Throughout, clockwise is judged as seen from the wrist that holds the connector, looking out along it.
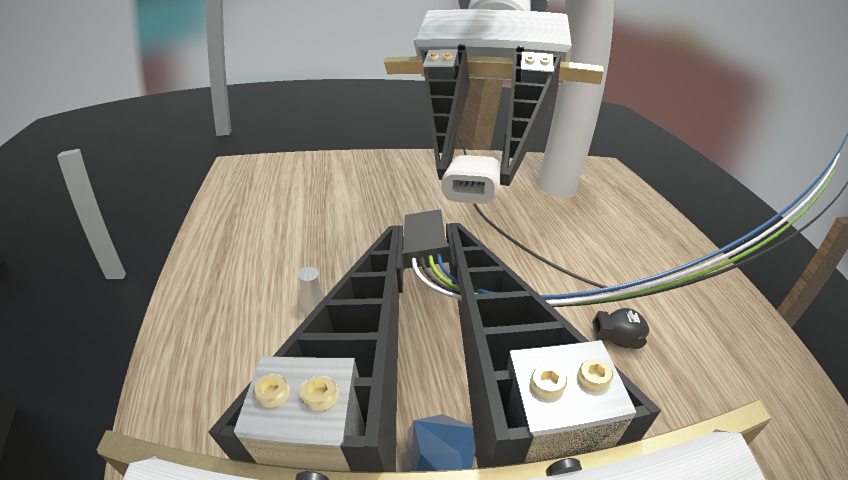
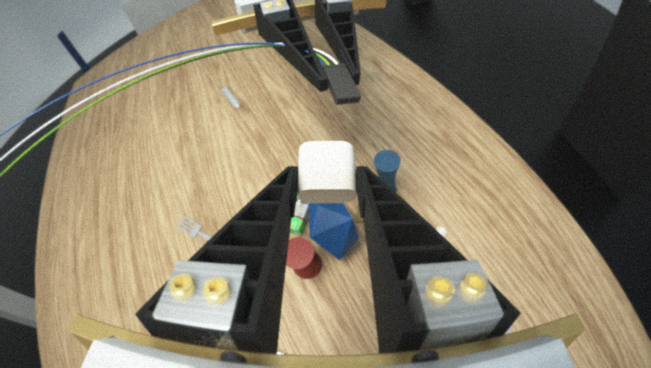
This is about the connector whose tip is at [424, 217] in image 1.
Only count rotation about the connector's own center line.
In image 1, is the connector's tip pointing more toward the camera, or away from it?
away
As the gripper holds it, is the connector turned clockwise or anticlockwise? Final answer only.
anticlockwise
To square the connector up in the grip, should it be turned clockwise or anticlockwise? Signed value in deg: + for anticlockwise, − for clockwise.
-7.4
